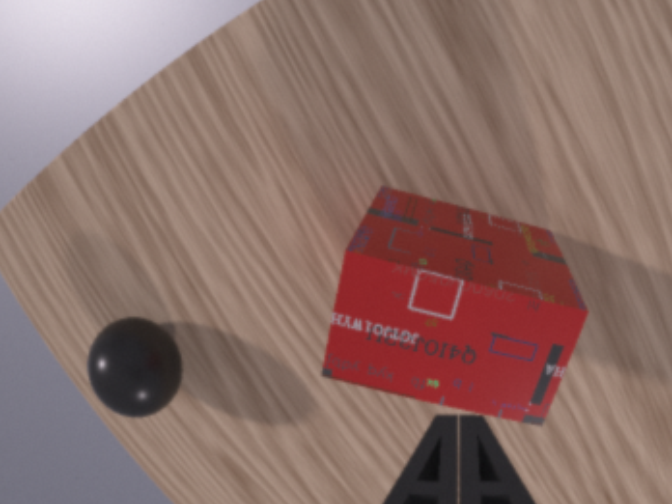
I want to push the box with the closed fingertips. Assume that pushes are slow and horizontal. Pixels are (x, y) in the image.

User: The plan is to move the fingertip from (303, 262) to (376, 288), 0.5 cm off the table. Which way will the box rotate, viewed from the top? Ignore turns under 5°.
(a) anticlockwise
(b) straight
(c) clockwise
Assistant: a
